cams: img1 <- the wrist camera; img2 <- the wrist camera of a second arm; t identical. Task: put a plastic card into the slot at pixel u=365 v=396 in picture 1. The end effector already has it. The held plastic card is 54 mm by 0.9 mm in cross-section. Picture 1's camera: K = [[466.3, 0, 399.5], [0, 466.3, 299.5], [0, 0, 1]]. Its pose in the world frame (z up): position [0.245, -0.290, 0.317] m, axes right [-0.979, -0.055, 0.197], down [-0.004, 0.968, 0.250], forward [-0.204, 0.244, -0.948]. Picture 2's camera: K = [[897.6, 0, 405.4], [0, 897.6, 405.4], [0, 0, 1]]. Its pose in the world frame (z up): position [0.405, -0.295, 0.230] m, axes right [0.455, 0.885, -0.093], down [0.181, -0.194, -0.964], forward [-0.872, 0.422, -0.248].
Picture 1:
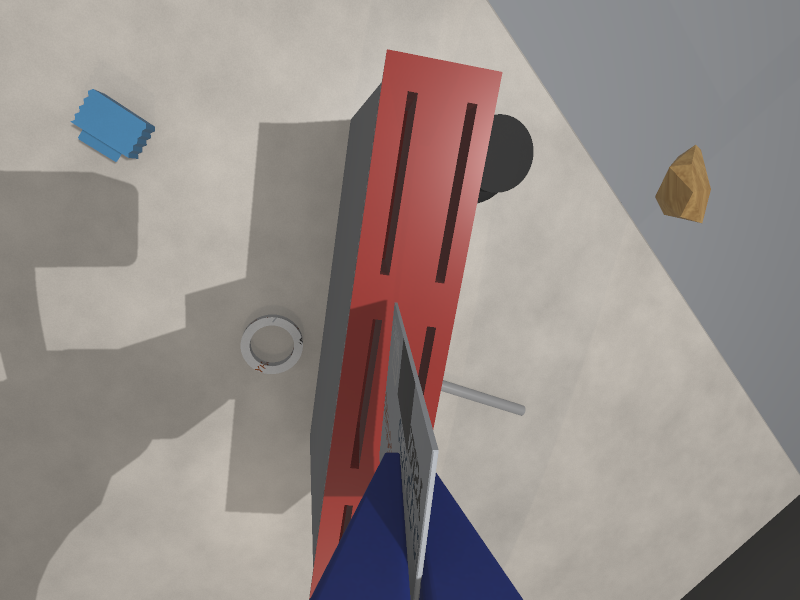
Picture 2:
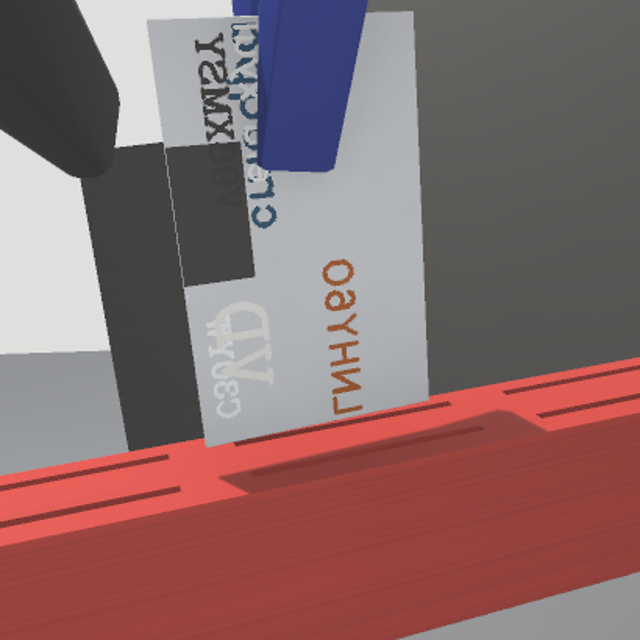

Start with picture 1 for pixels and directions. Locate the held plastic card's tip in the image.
(388, 381)
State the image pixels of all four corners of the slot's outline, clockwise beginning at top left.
(372, 319), (382, 320), (358, 468), (350, 468)
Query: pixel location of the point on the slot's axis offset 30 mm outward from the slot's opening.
(365, 442)
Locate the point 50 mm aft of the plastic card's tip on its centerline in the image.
(398, 470)
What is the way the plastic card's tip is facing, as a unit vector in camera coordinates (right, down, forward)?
[-0.07, -0.23, 0.97]
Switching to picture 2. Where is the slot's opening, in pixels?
(372, 449)
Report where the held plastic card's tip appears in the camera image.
(322, 422)
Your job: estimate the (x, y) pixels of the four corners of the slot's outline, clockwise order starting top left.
(249, 471), (479, 425), (485, 429), (252, 477)
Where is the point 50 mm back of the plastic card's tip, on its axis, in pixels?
(303, 201)
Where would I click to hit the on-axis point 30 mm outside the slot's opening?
(363, 323)
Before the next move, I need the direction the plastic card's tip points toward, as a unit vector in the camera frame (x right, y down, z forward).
[0.05, 0.93, 0.36]
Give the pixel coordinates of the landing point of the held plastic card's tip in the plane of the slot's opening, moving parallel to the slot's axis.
(324, 448)
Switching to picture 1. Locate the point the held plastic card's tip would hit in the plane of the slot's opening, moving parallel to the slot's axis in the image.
(387, 373)
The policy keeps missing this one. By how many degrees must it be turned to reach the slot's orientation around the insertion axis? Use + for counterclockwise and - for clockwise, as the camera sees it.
-3°
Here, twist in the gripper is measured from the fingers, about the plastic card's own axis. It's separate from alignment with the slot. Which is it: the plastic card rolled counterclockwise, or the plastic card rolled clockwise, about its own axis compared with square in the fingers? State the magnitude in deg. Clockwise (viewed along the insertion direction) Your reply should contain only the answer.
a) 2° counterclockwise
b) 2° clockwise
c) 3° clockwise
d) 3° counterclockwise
c
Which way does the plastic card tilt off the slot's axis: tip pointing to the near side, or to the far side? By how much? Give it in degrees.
0°
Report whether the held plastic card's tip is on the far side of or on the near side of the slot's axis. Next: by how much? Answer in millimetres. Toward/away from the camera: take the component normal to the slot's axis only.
near side, 8.0 mm
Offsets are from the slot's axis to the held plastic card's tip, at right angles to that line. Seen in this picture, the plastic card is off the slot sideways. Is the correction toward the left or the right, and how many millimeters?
Toward the left, 7.9 mm
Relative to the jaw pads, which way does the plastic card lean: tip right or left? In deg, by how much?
left, 1°
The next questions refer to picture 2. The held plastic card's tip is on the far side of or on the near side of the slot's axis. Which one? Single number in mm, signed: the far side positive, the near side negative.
3.2
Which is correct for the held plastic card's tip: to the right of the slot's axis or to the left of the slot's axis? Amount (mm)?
left, 10.8 mm
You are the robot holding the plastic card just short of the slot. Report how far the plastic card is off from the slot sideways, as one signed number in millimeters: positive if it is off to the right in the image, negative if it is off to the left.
-10.8 mm
